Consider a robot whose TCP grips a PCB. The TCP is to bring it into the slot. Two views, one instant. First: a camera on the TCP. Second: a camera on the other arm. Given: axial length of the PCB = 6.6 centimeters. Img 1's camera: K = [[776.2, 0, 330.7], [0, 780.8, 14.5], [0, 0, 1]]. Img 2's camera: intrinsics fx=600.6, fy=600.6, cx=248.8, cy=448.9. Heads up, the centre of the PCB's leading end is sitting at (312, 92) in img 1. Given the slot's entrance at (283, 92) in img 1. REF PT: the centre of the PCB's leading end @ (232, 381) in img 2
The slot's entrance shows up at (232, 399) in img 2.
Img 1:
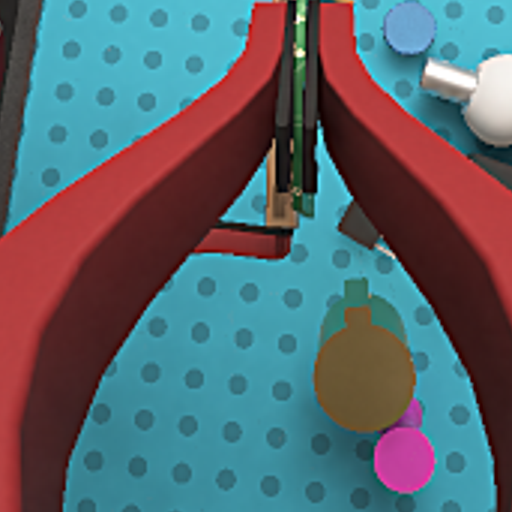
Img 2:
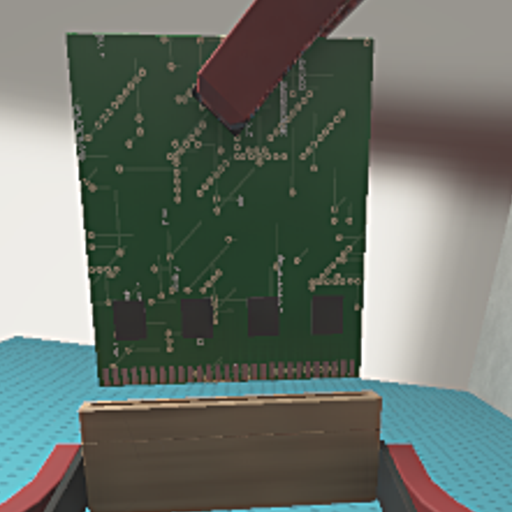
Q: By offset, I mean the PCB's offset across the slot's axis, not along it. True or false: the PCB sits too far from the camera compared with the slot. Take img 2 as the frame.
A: True
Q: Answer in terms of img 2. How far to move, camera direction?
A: 7.2 mm toward the camera.
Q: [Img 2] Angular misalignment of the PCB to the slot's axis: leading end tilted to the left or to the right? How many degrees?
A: 0.0°
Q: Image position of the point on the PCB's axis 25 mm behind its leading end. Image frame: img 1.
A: (309, 71)
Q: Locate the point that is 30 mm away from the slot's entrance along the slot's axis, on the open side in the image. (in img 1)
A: (273, 66)
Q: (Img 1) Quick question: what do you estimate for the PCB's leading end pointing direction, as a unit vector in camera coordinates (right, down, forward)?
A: [0.01, 0.27, 0.96]
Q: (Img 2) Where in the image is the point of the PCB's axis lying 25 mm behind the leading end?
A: (229, 263)
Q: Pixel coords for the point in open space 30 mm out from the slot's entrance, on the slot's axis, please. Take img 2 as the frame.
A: (228, 249)
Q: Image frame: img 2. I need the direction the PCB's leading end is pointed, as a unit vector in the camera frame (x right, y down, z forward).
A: [0.02, 0.95, 0.30]
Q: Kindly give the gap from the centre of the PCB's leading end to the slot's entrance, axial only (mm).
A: 2.3
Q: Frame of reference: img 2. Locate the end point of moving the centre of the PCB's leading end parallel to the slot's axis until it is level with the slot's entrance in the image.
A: (232, 391)
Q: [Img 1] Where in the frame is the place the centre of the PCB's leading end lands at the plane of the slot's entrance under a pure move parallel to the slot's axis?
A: (313, 94)
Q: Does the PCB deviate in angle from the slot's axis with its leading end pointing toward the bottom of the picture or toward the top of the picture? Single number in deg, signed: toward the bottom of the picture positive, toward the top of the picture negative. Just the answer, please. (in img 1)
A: 0.0
